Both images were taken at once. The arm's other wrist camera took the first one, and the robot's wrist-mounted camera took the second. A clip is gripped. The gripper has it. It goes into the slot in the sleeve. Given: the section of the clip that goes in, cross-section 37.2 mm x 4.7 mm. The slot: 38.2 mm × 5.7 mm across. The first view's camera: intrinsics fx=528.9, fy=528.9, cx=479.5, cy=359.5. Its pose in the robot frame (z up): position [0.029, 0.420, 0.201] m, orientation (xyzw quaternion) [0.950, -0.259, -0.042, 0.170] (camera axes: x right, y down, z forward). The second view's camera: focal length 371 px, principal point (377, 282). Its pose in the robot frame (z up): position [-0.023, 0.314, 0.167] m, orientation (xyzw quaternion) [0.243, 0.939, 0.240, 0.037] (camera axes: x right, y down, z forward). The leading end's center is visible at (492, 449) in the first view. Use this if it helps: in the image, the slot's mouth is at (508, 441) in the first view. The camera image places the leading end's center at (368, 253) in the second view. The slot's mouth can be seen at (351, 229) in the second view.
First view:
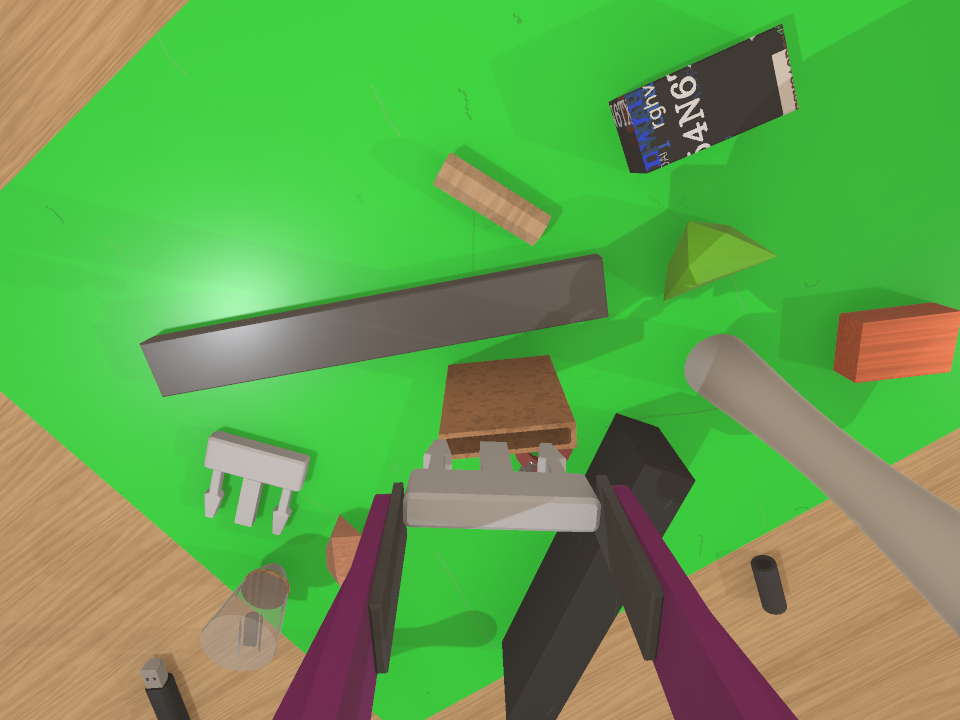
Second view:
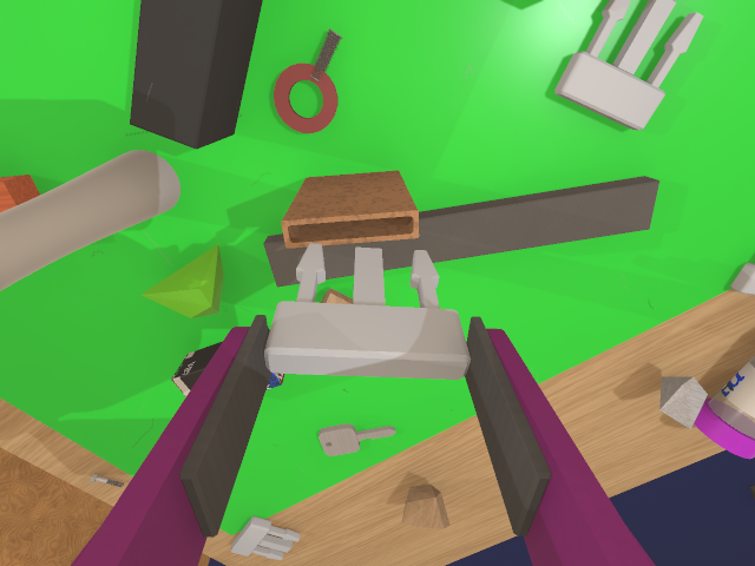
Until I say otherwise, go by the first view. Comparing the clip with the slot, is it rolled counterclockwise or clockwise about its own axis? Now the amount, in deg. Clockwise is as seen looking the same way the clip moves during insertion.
clockwise, 8°
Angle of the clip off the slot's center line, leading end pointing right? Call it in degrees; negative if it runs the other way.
-2
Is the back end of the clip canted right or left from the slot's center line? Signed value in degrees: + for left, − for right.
-2
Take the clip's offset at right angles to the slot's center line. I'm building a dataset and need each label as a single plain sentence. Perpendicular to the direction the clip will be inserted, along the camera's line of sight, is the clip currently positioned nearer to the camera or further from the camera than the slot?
It is positioned nearer to the camera.
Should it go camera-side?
No.
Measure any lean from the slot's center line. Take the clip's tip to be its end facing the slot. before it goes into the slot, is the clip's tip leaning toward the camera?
no
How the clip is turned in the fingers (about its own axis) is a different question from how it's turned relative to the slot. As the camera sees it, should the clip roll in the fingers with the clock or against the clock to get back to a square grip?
against the clock
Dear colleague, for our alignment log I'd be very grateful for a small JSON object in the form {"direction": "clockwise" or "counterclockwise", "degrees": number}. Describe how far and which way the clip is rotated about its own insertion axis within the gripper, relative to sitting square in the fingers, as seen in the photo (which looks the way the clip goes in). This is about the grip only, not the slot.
{"direction": "clockwise", "degrees": 4}
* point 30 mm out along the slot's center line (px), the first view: (515, 500)
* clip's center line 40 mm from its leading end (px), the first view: (502, 513)
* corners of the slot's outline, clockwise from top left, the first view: (444, 439), (570, 427), (571, 443), (446, 455)
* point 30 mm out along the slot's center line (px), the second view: (349, 273)
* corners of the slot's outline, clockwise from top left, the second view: (287, 225), (413, 215), (413, 233), (290, 243)
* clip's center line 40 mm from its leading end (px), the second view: (368, 365)
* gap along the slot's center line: 10.5 mm
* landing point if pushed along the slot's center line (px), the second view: (367, 240)
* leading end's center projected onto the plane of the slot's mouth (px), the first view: (491, 431)
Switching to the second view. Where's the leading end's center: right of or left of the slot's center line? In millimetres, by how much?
right, 4.9 mm
